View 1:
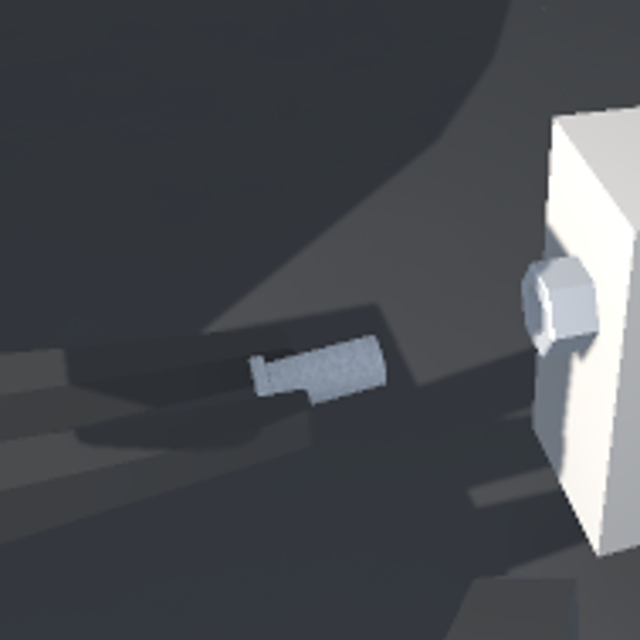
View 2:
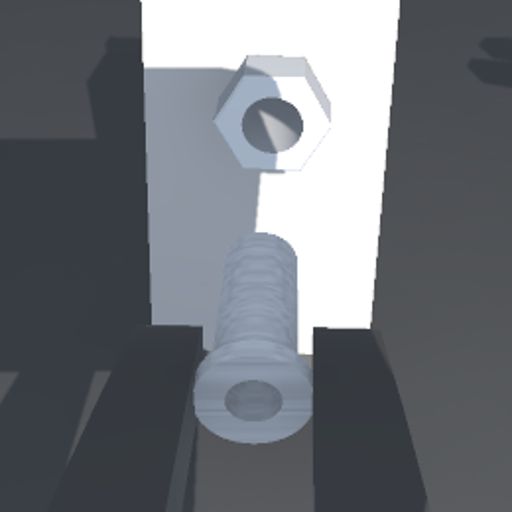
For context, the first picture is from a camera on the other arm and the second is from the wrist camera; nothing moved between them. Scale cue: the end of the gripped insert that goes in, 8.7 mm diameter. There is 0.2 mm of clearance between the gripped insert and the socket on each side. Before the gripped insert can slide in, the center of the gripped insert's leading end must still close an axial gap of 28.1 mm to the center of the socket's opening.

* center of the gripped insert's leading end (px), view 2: (260, 261)
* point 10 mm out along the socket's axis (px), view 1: (482, 320)
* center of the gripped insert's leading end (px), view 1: (379, 359)
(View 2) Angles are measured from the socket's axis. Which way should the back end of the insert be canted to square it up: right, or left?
It should be canted left.
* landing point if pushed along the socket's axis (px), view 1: (534, 329)
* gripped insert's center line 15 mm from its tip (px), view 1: (290, 383)
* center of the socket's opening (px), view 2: (272, 125)
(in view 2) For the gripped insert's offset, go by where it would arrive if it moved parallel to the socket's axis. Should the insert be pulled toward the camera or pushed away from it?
pulled
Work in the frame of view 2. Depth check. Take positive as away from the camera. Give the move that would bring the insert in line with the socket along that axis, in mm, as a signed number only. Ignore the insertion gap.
-4
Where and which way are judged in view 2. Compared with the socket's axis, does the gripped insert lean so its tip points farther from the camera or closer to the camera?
closer
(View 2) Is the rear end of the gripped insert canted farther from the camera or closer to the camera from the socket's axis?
farther
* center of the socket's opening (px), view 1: (535, 310)
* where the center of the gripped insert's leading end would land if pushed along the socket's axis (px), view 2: (271, 152)
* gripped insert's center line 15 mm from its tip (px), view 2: (255, 358)
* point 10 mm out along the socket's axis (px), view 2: (269, 157)
